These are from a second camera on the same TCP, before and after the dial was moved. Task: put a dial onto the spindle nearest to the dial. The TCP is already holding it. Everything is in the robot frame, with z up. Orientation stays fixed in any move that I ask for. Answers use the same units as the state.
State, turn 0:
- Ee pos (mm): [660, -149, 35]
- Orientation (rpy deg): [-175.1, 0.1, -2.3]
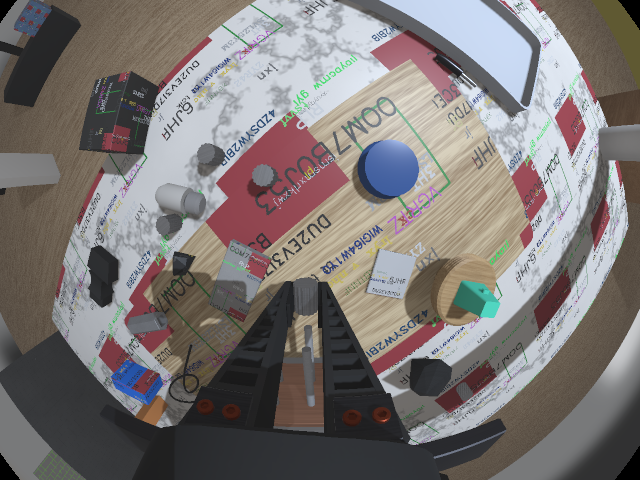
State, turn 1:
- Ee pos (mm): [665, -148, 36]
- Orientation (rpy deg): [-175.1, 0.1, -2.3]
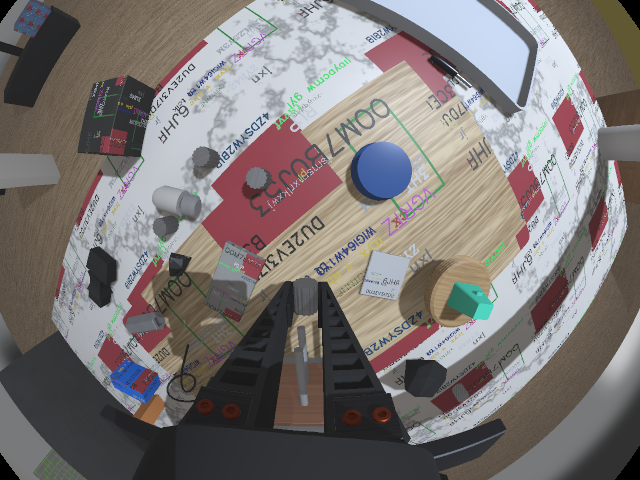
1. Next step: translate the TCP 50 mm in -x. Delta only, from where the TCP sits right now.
[-50, 0, 0]
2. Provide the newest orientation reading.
[-175.1, 0.1, -2.3]
